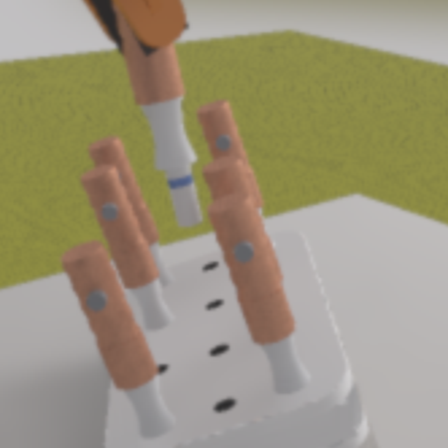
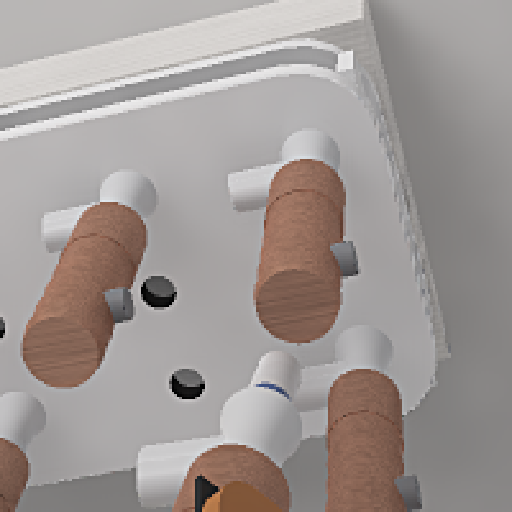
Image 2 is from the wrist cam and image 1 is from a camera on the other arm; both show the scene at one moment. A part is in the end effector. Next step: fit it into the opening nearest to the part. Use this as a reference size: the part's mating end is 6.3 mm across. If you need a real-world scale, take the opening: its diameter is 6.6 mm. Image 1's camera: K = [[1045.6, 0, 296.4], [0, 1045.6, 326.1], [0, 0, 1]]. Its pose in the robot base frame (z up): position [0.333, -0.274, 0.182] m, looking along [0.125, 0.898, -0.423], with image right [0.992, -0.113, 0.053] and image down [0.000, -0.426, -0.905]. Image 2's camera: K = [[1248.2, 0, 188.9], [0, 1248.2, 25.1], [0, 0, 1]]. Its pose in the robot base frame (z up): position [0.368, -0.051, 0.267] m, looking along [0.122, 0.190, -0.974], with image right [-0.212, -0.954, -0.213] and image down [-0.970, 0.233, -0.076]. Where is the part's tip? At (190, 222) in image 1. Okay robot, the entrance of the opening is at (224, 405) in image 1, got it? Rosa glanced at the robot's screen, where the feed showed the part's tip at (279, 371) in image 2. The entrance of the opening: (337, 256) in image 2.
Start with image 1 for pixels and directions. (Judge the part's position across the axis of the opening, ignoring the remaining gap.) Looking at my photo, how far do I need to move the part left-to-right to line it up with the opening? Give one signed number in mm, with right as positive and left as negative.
-8.9 mm
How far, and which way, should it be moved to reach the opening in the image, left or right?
8.9 mm left
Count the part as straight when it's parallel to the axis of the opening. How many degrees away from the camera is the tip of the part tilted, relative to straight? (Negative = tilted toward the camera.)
-3°
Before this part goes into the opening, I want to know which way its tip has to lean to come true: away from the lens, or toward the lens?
Away from the lens
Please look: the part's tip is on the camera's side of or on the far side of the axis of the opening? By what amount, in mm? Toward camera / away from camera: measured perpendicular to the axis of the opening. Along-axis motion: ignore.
Far side, 4.5 mm
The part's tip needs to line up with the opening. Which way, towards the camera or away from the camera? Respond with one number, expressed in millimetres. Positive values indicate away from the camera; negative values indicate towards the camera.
-4.5
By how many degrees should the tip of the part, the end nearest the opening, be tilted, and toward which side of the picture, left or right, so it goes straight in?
7° to the right
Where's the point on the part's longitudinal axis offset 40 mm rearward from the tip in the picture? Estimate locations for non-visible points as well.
(152, 67)
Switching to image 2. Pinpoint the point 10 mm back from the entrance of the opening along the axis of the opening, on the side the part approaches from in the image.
(336, 281)
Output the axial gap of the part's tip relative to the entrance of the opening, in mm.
51.0 mm
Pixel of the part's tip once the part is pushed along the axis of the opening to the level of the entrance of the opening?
(296, 220)
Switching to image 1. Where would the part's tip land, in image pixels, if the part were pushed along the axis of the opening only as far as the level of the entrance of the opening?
(252, 386)
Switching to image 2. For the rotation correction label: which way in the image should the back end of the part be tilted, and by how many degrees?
Right, 6°
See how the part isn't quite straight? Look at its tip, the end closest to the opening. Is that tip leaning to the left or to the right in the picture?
Right
